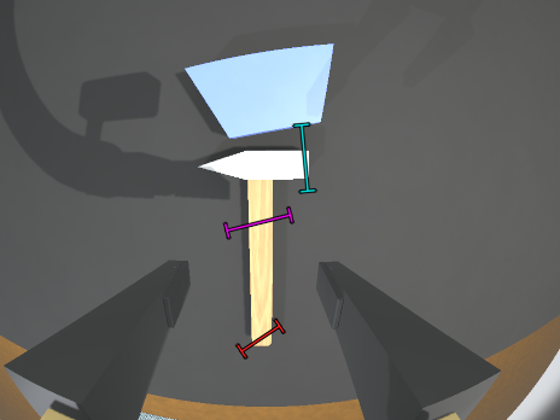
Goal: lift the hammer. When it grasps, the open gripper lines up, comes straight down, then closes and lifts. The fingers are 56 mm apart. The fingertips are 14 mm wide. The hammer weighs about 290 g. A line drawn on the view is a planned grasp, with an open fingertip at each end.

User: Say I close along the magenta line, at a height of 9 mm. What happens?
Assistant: It's held firmly, and lifts cleanly.
